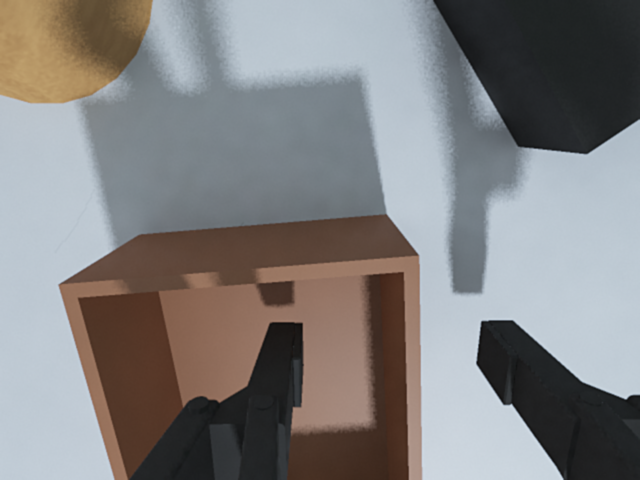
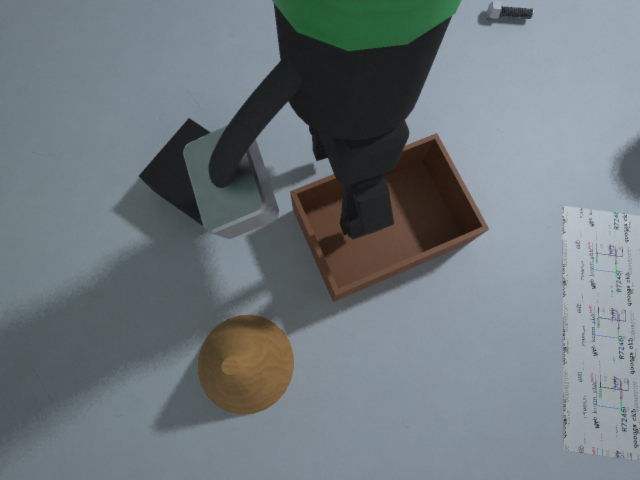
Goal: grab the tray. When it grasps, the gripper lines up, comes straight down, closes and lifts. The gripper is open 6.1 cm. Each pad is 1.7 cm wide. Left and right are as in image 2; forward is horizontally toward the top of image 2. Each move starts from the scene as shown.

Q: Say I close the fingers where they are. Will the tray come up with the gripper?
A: Yes

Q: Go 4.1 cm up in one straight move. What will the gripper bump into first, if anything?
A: Nothing

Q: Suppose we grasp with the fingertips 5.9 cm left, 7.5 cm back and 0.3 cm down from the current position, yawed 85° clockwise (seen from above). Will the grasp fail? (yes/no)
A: yes

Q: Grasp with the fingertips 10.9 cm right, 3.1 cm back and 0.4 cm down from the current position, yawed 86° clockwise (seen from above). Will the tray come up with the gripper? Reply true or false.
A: true

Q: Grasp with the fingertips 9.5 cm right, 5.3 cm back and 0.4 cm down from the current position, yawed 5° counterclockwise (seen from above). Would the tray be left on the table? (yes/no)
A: no

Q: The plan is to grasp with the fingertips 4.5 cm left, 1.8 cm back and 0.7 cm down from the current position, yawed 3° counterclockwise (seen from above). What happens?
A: A finger hits the tray on the way in.
